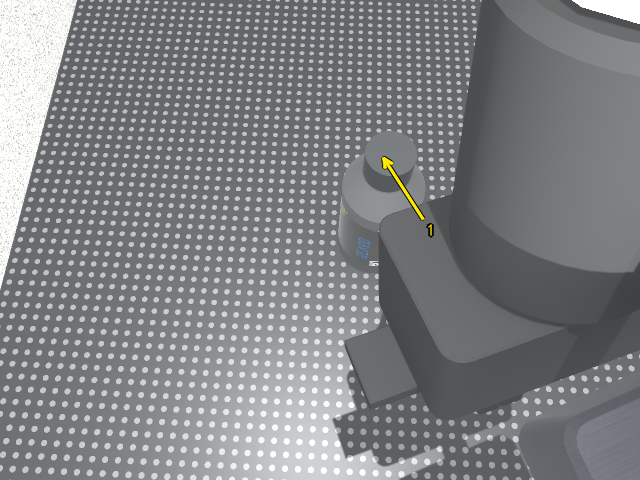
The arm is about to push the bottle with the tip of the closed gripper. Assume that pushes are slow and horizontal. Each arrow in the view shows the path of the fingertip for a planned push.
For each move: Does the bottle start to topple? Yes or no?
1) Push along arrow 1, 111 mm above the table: Yes
